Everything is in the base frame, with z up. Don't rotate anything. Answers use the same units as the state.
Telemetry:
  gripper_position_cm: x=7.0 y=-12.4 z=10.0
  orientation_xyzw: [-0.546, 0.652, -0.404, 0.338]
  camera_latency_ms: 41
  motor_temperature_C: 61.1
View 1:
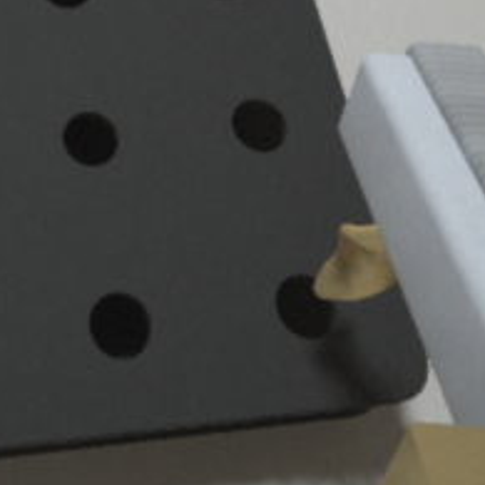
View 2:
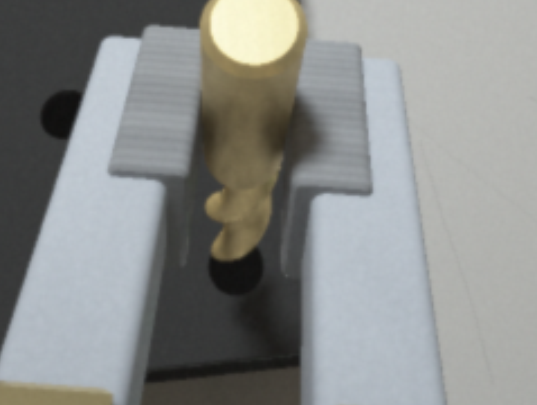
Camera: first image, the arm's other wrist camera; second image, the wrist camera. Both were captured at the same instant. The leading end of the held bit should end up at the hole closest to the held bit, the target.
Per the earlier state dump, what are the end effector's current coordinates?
x=7.0 y=-12.4 z=10.0
